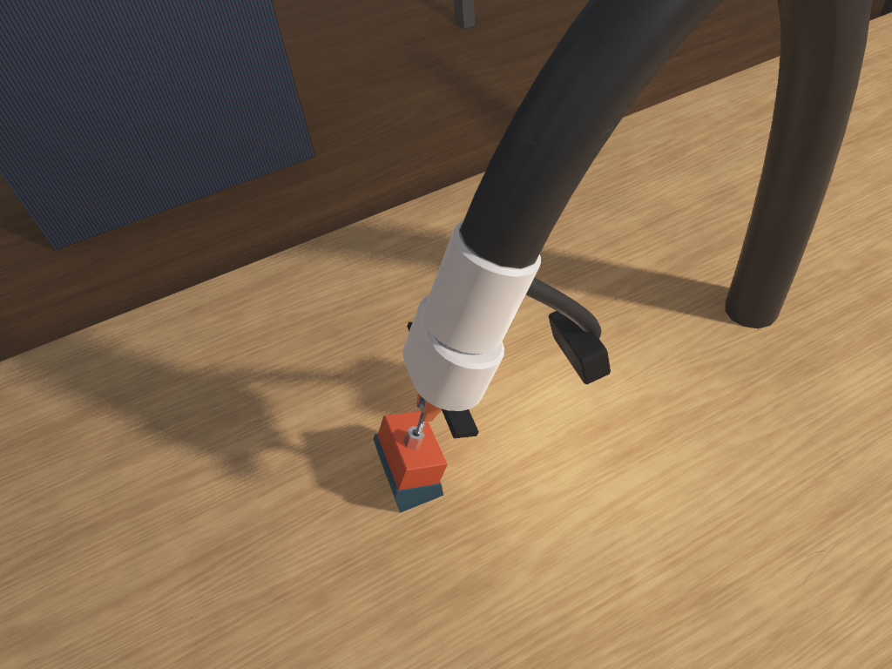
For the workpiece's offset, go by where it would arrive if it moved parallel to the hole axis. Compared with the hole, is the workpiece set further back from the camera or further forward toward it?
Further forward

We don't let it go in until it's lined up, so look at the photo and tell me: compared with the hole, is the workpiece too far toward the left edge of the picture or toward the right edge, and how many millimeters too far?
Toward the right edge, 2 mm

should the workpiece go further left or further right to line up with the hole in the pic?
further left
